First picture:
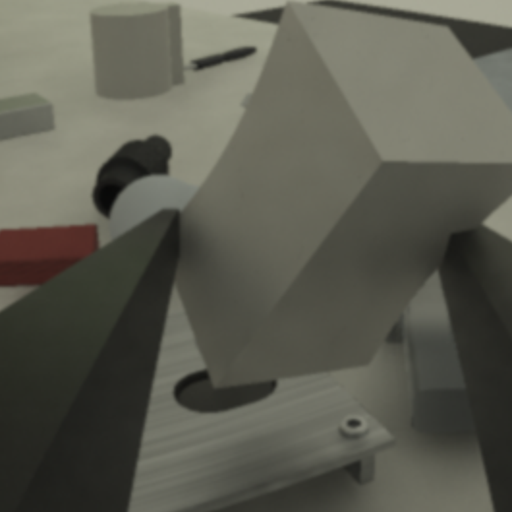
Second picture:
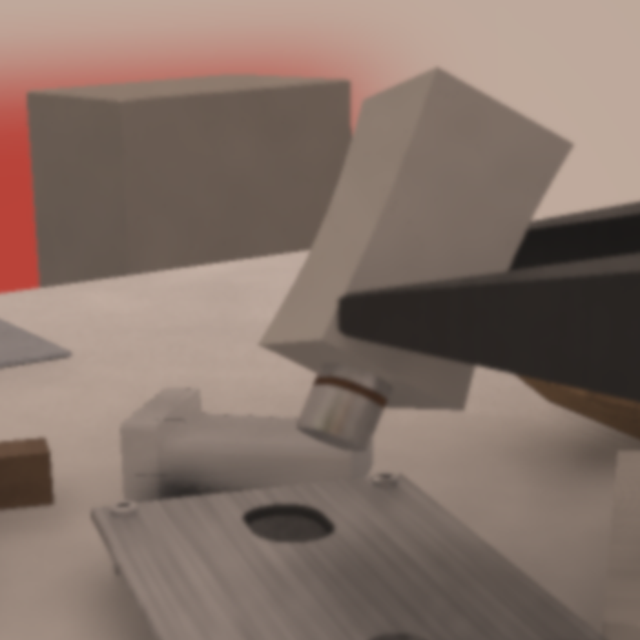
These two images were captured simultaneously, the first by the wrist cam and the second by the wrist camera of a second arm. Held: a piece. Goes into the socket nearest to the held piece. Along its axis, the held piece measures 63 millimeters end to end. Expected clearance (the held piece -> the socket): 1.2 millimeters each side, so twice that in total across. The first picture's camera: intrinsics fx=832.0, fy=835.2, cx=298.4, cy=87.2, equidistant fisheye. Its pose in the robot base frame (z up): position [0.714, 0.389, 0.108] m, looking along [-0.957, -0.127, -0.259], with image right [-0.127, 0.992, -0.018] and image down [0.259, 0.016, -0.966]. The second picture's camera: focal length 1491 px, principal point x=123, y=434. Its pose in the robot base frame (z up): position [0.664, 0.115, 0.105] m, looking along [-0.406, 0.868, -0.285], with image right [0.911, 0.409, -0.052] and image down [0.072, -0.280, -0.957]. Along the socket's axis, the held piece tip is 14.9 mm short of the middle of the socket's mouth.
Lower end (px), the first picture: x=235, y=342
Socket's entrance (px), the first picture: x=225, y=386
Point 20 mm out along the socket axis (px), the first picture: x=219, y=298
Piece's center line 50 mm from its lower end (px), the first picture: x=373, y=150
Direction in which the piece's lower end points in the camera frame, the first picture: [-0.44, 0.73, 0.53]
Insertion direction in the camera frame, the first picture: [0.02, 0.97, 0.26]
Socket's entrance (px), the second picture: x=288, y=522
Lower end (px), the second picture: x=330, y=439
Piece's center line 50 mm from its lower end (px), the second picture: x=437, y=185
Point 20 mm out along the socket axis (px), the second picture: x=285, y=415
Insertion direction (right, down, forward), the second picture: [0.05, 0.96, 0.28]
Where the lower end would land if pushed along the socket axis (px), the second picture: x=331, y=518
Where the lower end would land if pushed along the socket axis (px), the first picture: x=240, y=408

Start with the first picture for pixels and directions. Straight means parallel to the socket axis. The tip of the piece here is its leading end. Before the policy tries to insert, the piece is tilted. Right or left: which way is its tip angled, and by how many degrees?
Left, 24 degrees

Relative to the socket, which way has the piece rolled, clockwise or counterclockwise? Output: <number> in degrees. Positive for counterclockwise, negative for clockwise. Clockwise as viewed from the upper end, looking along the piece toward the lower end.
+2

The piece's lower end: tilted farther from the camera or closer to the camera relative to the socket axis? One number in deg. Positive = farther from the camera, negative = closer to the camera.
+24

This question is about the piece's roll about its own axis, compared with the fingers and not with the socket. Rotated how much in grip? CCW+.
+25°

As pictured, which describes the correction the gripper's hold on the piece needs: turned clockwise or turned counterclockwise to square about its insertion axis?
It needs to be turned clockwise.

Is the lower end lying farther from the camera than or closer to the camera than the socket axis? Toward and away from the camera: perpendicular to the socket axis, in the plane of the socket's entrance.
Closer

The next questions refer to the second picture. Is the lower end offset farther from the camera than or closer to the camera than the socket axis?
Farther

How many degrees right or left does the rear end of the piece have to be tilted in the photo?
24° left.

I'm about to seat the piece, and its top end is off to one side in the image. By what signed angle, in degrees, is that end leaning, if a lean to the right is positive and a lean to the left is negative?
24°
